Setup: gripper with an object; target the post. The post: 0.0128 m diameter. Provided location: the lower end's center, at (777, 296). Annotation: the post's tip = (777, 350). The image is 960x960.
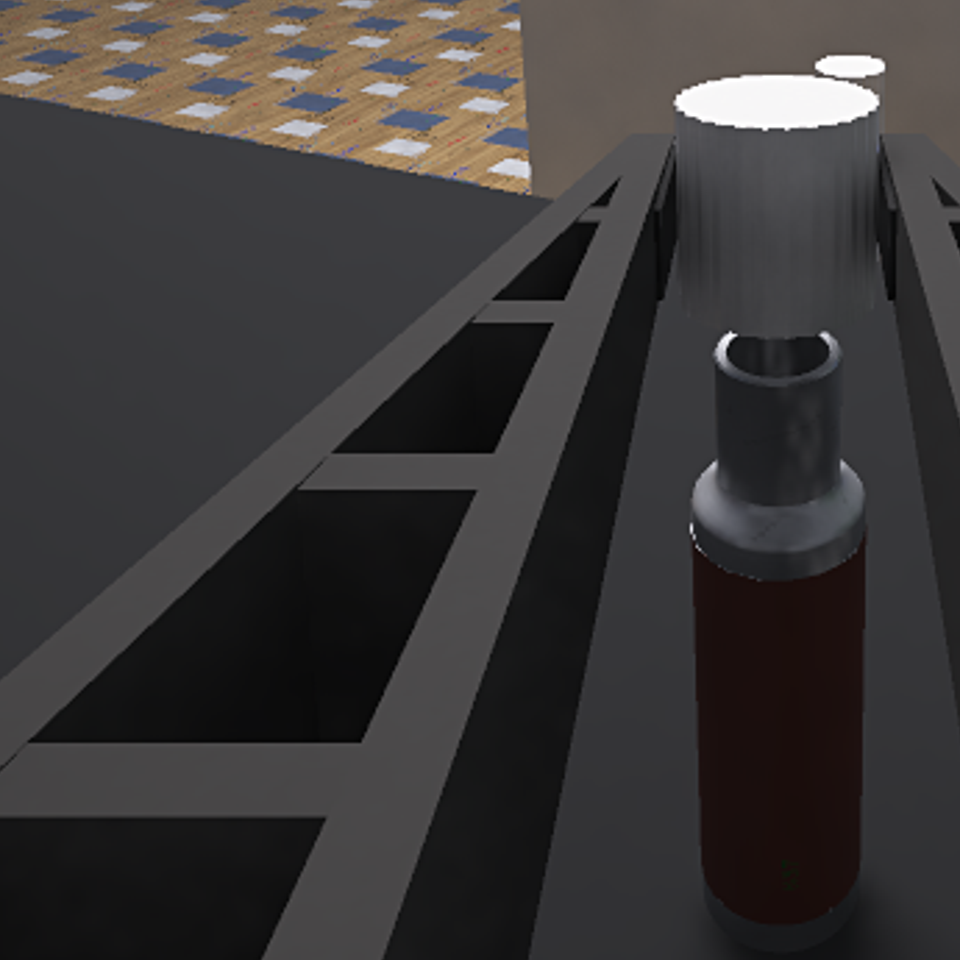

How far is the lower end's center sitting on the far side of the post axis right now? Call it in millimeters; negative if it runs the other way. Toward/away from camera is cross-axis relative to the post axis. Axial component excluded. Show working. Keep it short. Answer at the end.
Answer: Lower end at (777, 296), post at (777, 350)
Gap along the axis ≈ 6.7 mm
Pushed straight on, it lands at (777, 357)
Its miss has a component of 6.9 px to the near side
Scale that way ≈ 5.12 px/mm
Offset = 6.9 / 5.12 = 1.3 mm
Final answer: -1.3
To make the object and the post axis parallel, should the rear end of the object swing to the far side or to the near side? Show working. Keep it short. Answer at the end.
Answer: If it were straight, the object would be seen about 62° from end-on
It's seen about 67° from end-on
Its rear end leans 67 - 62 = 5° to the far side, so its lower end points to the near side
Final answer: near side
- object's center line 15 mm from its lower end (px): (777, 150)
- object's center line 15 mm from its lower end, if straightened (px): (776, 154)
